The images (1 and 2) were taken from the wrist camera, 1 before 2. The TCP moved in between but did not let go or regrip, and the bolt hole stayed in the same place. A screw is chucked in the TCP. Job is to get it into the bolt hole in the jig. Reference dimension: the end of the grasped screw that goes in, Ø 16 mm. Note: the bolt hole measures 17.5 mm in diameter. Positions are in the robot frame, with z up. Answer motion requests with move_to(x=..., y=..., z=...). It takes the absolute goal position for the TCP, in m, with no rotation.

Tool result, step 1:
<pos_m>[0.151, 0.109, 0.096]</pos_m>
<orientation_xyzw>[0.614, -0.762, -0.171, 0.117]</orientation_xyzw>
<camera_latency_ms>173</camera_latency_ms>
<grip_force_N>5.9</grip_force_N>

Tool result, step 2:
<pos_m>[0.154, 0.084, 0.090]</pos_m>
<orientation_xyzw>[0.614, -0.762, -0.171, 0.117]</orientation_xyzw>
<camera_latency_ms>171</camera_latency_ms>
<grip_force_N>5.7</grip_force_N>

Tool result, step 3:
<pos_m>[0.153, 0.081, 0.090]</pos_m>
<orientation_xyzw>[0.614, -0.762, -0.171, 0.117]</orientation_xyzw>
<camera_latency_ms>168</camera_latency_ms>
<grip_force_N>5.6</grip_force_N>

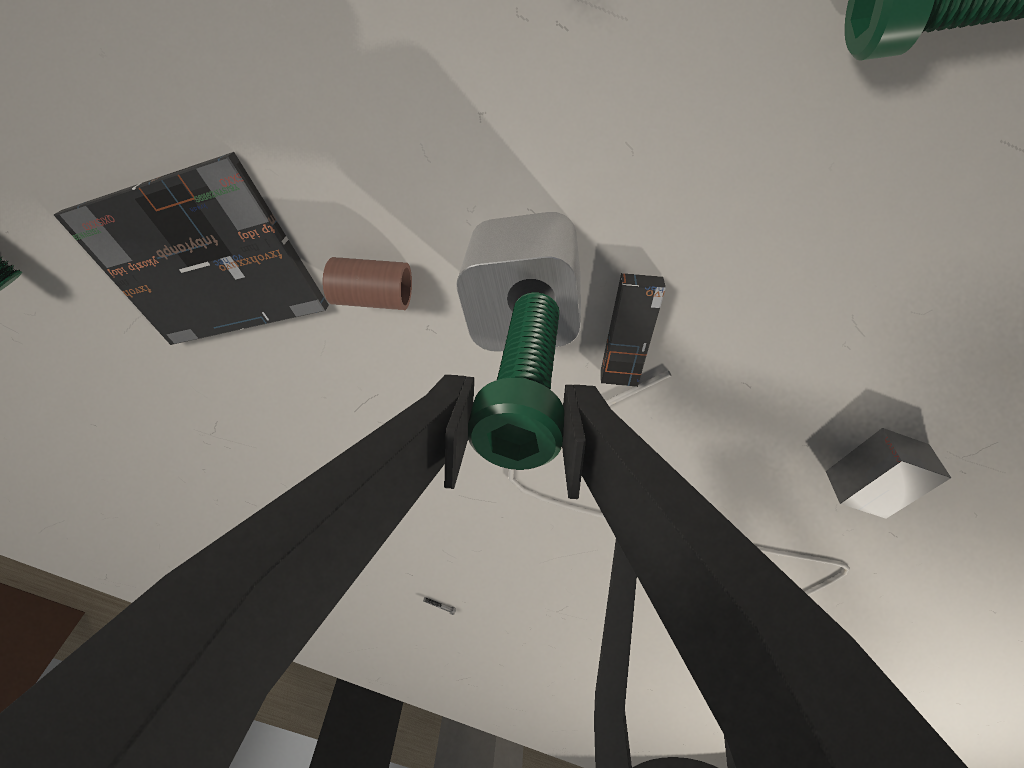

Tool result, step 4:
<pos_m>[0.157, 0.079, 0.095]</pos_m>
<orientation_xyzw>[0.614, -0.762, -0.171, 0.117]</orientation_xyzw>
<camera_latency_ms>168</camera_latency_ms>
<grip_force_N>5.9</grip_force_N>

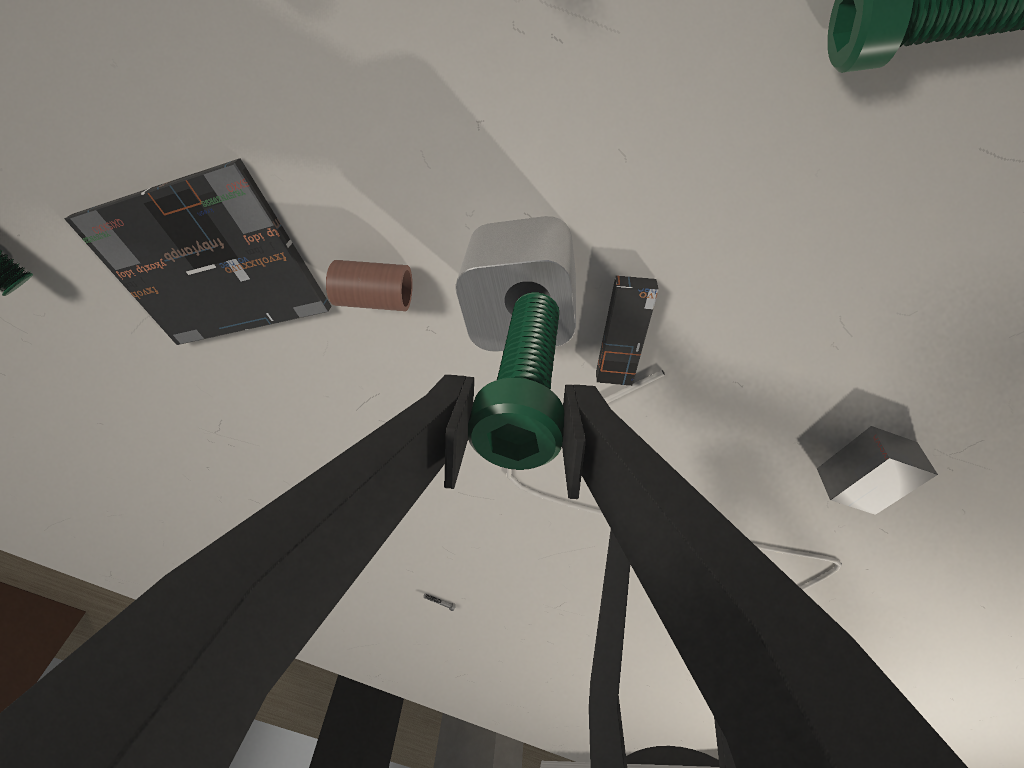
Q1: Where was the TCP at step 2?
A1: [0.154, 0.084, 0.090]
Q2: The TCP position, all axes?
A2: [0.157, 0.079, 0.095]
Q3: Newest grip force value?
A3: 5.9 N
